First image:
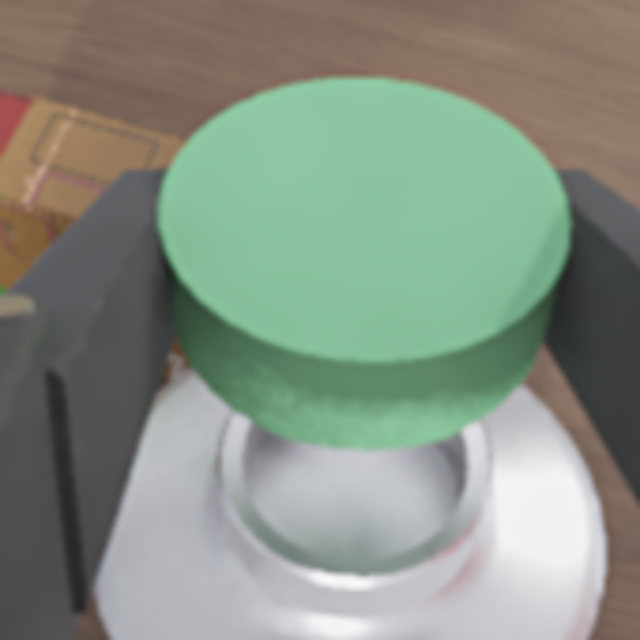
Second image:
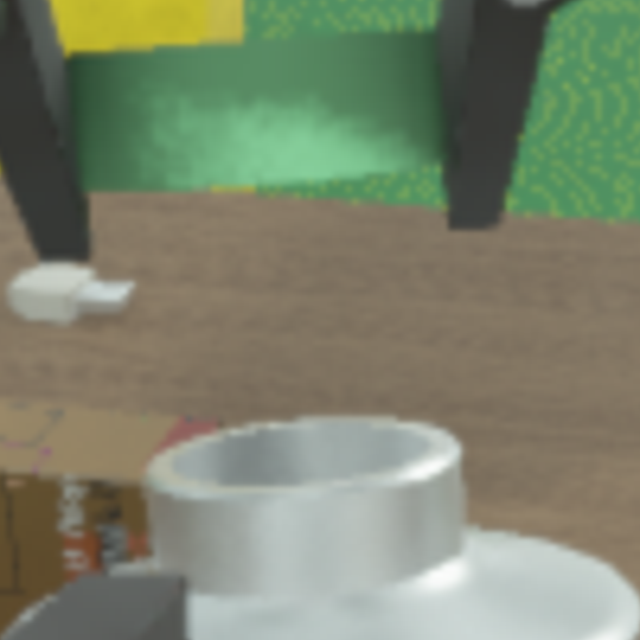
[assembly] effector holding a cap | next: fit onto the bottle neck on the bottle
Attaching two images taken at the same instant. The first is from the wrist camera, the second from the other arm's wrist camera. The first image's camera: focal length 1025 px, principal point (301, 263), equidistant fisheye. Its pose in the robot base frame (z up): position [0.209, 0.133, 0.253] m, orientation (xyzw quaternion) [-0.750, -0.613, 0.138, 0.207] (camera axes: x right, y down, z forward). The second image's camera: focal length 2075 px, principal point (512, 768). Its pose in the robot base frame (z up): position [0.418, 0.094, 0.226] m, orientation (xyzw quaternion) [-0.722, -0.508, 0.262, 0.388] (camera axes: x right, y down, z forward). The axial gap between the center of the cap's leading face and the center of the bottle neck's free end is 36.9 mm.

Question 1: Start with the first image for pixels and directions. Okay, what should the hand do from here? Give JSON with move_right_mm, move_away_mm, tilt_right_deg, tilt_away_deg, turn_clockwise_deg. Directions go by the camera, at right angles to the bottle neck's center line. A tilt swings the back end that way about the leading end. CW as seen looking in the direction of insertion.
{"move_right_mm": 1.2, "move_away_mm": -2.1, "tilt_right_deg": 0, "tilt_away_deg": -3, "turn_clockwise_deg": 0}
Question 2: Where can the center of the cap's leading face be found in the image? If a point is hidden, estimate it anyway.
(359, 295)
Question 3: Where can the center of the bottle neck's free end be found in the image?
(355, 456)
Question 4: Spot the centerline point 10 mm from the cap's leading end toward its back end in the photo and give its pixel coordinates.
(363, 240)
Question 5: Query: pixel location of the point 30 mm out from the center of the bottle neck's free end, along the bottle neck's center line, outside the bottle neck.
(365, 341)
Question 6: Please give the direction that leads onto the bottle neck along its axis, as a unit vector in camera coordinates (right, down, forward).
[0.00, 0.66, 0.75]
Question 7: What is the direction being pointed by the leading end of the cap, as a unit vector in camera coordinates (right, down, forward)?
[0.00, 0.69, 0.72]
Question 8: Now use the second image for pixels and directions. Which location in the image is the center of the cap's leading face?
(265, 175)
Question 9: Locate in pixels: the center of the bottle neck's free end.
(301, 453)
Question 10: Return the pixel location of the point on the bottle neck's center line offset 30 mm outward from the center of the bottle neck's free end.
(278, 229)
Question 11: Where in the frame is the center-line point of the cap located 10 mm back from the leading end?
(257, 95)
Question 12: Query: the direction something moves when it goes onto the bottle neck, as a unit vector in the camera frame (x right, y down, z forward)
[0.06, 0.92, 0.38]
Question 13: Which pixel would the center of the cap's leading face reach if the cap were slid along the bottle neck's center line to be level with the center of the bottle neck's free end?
(293, 450)
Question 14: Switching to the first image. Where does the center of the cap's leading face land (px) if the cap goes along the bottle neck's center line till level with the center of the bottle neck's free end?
(349, 444)
